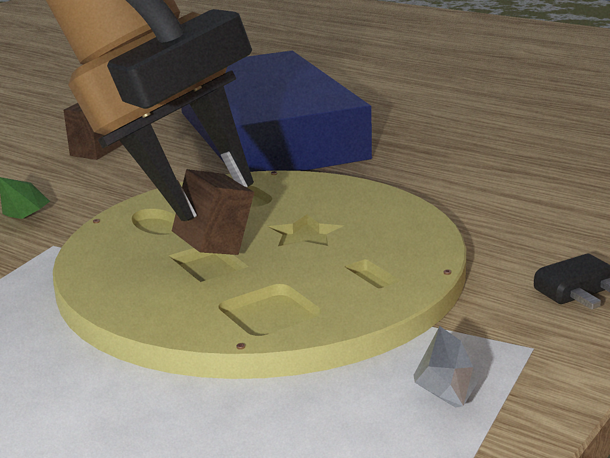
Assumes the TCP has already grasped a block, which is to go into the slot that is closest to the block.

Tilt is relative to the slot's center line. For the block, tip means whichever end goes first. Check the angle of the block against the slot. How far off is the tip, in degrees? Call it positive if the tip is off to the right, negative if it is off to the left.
-18°

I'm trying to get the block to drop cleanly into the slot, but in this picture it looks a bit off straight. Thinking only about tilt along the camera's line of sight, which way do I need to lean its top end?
Toward the camera

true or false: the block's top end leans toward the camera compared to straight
false

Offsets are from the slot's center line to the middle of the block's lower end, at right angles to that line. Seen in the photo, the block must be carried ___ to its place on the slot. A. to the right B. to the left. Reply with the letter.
A
